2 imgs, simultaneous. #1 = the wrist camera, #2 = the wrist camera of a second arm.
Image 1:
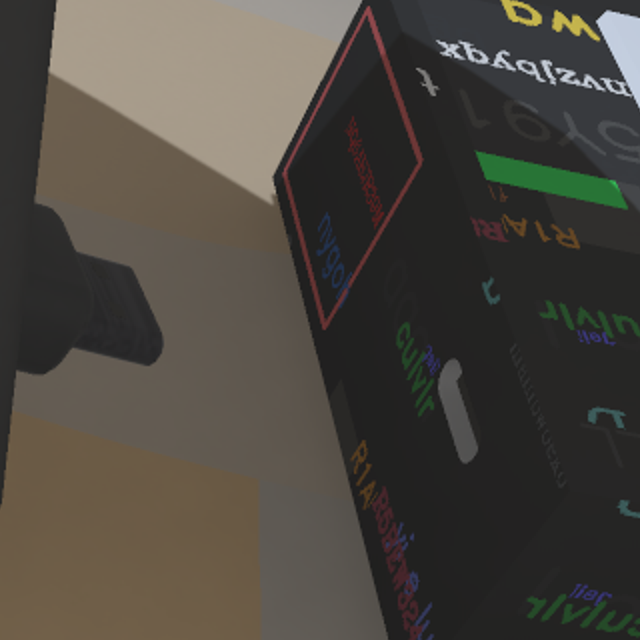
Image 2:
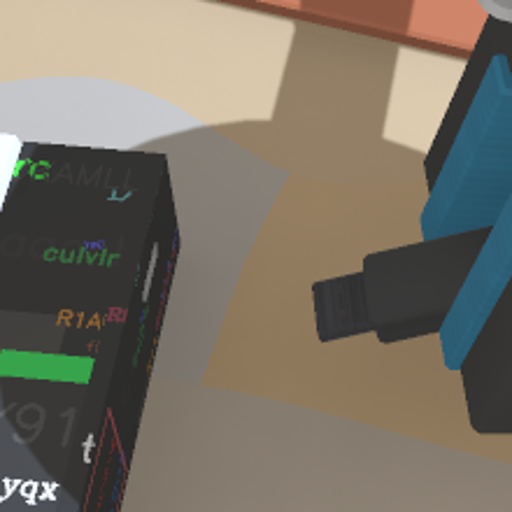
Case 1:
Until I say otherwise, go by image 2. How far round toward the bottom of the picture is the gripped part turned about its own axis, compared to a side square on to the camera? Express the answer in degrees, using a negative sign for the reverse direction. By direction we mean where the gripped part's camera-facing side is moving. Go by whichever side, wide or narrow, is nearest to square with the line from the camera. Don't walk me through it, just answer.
-32
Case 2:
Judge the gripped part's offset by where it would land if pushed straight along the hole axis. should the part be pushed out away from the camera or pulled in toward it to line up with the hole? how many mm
pushed out away from the camera, 2 mm
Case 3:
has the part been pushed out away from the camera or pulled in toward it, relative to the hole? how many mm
pulled in toward the camera, 2 mm
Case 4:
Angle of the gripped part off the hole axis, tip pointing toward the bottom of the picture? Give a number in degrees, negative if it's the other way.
18
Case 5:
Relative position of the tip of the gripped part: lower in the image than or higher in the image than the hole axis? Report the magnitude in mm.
lower, 3 mm
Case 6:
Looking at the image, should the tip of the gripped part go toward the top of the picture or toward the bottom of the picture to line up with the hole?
up
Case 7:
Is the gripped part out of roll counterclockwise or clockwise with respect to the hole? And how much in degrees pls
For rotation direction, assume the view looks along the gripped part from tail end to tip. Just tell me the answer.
counterclockwise, 1 degree
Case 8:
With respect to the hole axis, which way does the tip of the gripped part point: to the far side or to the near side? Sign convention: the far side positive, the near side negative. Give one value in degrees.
5
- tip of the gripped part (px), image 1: (139, 315)
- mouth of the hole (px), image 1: (459, 409)
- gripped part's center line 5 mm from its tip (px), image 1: (76, 299)
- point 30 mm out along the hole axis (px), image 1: (12, 325)
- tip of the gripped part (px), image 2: (316, 312)
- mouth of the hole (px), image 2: (150, 271)
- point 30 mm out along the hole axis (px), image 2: (390, 293)
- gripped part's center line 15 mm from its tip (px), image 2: (435, 285)
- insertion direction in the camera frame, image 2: [-1.00, -0.09, 0.04]
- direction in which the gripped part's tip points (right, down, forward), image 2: [-0.97, 0.23, 0.08]
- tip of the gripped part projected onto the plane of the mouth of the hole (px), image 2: (144, 296)
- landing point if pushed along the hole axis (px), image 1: (445, 374)
